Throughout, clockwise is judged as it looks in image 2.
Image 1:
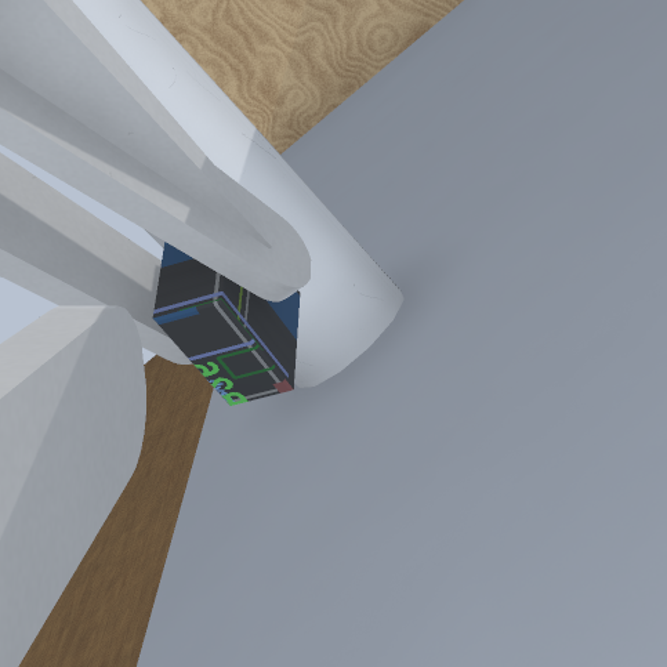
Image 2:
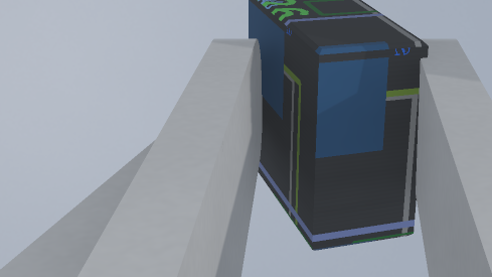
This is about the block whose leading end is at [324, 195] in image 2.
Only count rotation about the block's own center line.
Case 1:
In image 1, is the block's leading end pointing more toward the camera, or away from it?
Toward
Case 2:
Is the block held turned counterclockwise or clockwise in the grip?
Counterclockwise
